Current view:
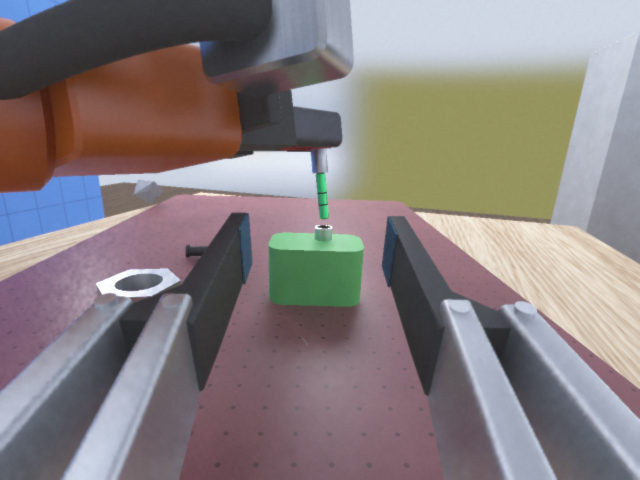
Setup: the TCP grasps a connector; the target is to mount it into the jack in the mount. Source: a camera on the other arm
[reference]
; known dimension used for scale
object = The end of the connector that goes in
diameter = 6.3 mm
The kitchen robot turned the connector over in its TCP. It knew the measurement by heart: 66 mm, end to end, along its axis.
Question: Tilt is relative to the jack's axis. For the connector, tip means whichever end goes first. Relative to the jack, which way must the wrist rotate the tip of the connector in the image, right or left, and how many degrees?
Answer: Left, 7 degrees

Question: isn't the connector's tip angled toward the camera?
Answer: yes

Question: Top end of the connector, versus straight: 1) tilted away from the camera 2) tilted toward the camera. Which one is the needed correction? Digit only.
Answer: 2

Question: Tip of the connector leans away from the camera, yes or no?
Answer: No
